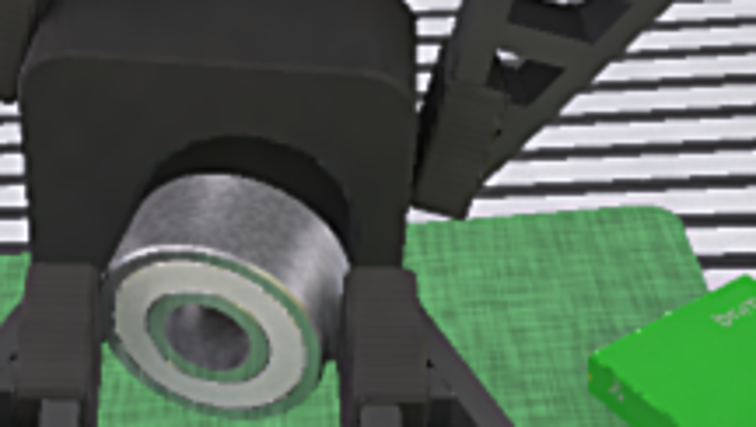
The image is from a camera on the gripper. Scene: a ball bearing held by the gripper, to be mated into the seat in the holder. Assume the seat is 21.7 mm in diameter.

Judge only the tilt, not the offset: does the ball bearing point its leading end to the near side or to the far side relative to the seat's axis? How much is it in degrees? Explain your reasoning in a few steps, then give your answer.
If it were straight, the ball bearing would be seen about 41° from end-on
It's seen about 46° from end-on
Its rear end leans 46 - 41 = 5° to the far side, so its leading end points to the near side
So: near side, 5°
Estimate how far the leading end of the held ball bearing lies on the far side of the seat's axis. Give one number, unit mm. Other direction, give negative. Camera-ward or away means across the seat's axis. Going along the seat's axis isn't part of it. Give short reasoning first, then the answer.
Leading end at [238, 263], seat at [243, 228]
Gap along the axis ≈ 10.2 mm
Pushed straight in, it lands at [248, 196]
Its miss has a component of 32.1 px to the near side
Scale that way ≈ 7.72 px/mm
Offset = 32.1 / 7.72 = 4.2 mm
So: -4.2
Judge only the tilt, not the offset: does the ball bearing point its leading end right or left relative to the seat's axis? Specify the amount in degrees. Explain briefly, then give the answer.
Leading end at [238, 263]
10 mm back along its center line: [207, 338]
If it were straight, that would be at [228, 337]
The difference has a component of 21.1 px left
At about 11.23 px/mm, that's 21.1 / 11.23 = 1.9 mm
Its rear end leans asin(1.9 / 10) = 11° that way, so its leading end points right
So: right, 11°
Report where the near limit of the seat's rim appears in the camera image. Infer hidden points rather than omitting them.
[255, 143]
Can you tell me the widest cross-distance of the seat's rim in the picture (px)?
214 px
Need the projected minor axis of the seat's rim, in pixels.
164 px
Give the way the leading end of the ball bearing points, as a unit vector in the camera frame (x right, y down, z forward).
[0.31, -0.59, 0.74]
